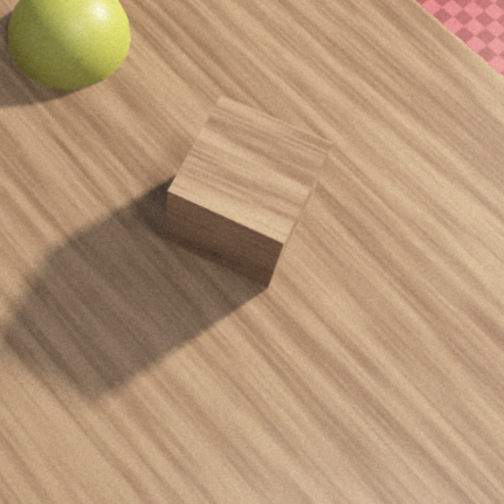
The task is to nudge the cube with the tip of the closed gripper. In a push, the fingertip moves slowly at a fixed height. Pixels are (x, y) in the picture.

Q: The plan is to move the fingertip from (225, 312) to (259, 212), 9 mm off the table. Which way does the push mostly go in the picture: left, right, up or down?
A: up

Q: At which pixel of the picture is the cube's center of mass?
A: (245, 194)

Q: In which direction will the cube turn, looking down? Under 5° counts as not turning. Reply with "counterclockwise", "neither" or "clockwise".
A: counterclockwise
